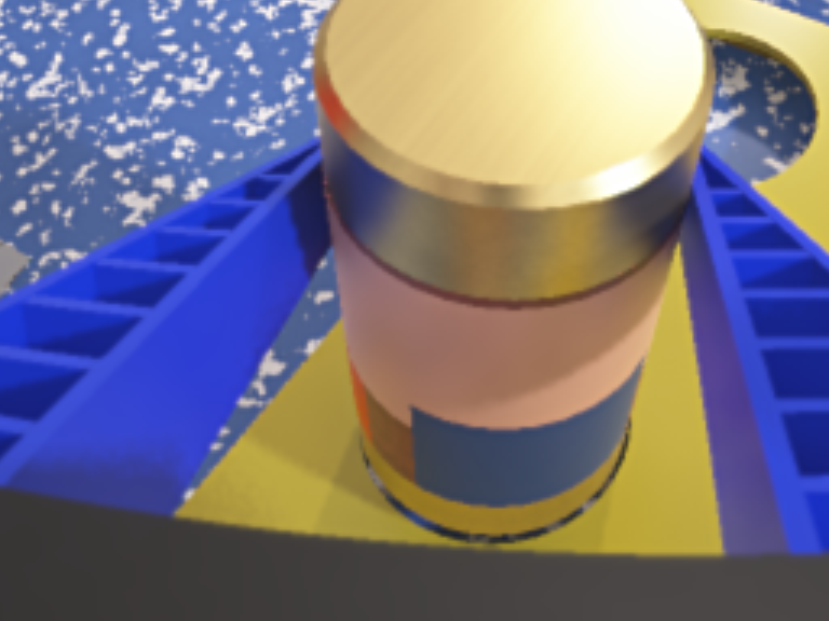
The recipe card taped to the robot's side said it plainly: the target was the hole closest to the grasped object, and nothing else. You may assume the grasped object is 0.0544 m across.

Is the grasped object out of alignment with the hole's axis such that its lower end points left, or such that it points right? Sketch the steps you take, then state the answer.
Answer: Lower end at [491, 418]
50 mm back along its center line: [500, 279]
If it were straight, that would be at [469, 286]
The difference has a component of 31.5 px right
At about 5.93 px/mm, that's 31.5 / 5.93 = 5.3 mm
Its rear end leans asin(5.3 / 50) = 6° that way, so its lower end points left
So: Left
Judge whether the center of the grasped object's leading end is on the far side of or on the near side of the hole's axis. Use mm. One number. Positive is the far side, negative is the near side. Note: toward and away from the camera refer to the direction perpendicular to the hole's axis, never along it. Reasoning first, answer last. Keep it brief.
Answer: Lower end at [491, 418], hole at [494, 418]
Gap along the axis ≈ 2.8 mm
Pushed straight in, it lands at [492, 424]
Its miss has a component of 5.4 px to the near side
Scale that way ≈ 4.22 px/mm
Offset = 5.4 / 4.22 = 1.3 mm
So: -1.3
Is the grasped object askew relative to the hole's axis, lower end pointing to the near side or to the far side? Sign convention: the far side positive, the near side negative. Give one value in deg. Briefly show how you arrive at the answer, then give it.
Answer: If it were straight, the grasped object would be seen about 27° from end-on
It's seen about 28° from end-on
Its rear end leans 28 - 27 = 1° to the far side, so its lower end points to the near side
So: -1
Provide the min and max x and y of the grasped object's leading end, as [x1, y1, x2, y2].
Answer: [369, 318, 613, 528]
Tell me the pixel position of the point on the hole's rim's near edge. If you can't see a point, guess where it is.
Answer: [515, 542]
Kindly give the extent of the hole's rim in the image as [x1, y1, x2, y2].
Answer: [359, 306, 630, 543]
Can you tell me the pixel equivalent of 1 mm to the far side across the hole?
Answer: 4.2
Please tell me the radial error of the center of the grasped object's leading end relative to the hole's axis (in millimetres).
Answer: 1.3 mm
